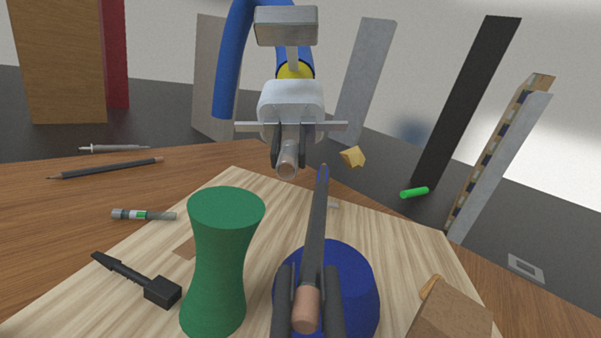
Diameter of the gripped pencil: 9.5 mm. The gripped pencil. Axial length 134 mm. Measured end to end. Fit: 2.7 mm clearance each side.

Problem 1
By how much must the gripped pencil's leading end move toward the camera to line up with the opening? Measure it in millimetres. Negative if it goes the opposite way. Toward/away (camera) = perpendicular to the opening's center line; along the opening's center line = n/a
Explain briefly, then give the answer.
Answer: Leading end at [324, 162], opening at [286, 171]
Gap along the axis ≈ 0.7 mm
Pushed straight in, it lands at [324, 162]
Its miss has a component of 9.5 px toward the camera
Scale that way ≈ 1.08 px/mm
Offset = 9.5 / 1.08 = 8.8 mm
Answer: -8.8
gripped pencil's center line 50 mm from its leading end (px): [320, 194]
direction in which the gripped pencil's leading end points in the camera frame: [0.13, -0.43, 0.89]
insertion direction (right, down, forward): [0.01, -0.44, 0.90]
